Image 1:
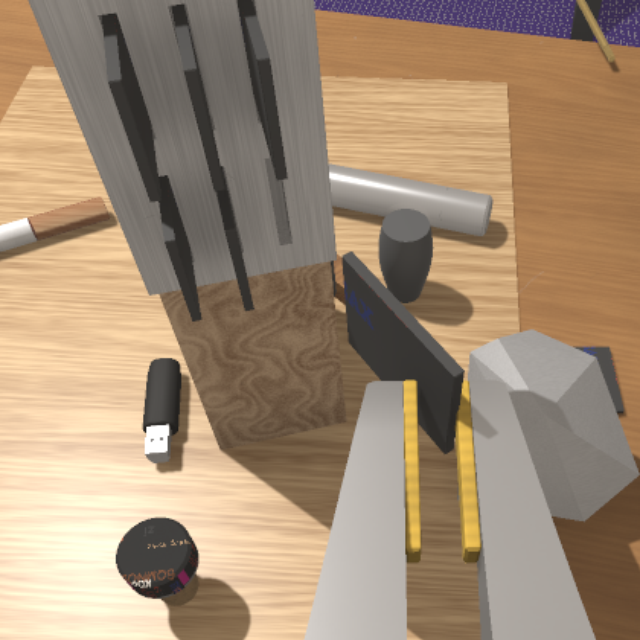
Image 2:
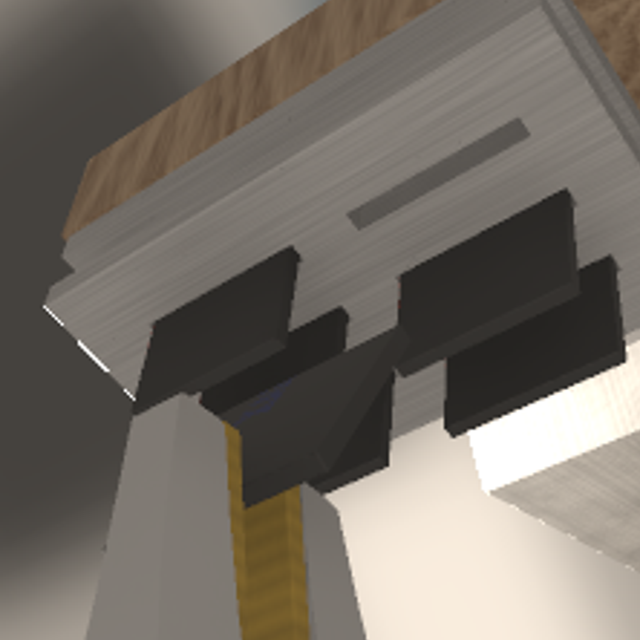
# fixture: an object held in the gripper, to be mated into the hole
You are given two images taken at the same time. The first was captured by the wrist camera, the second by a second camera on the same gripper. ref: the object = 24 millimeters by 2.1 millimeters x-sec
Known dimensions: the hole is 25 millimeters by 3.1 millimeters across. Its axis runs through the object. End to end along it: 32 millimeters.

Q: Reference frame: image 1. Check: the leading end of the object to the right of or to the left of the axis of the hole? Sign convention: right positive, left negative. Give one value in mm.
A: 8.3

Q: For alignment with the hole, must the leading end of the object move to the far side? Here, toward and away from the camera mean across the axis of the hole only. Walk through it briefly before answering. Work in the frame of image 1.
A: Image 1: leading end at (349, 299), hole at (279, 203)
Image 2: leading end at (309, 379), hole at (435, 176)
Let g be the gap along the axis, d the offset away from image 1's camera, and s the offset to the right in image 1
s ≈ 8.3 mm
In image 1 it looks 19.6 mm out along the axis: 0.65 g + 0.76 d - 0.03 s = 19.6
In image 2 it looks 21.1 mm out along the axis: 0.52 g - 0.55 d - 0.65 s = 21.1
Solving: g = 41.3 mm, d = -9.2 mm
Answer: yes

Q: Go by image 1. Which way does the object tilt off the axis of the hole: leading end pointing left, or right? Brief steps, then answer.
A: Leading end at (349, 299)
30 mm back along its center line: (447, 408)
If it were straight, that would be at (390, 430)
The difference has a component of 61.5 px right
At about 5.95 px/mm, that's 61.5 / 5.95 = 10.3 mm
Its tail end leans asin(10.3 / 30) = 20° that way, so its leading end points left
Answer: left

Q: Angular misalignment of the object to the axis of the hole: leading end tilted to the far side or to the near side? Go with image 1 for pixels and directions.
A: near side

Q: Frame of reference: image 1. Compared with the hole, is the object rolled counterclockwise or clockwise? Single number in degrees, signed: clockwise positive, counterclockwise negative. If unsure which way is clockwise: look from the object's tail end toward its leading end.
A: 0

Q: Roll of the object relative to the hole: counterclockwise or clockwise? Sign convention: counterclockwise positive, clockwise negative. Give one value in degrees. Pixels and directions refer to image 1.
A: 0
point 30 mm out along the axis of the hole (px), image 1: (305, 299)
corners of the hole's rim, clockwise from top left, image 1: (264, 158), (279, 156), (292, 243), (279, 245)
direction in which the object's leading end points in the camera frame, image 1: [-0.58, -0.68, 0.44]
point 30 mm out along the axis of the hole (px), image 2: (429, 321)
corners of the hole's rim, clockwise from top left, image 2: (345, 213), (518, 116), (531, 135), (358, 231)
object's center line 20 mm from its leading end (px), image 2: (251, 457)
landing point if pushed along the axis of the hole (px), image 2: (336, 172)
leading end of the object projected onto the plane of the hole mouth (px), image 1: (306, 161)
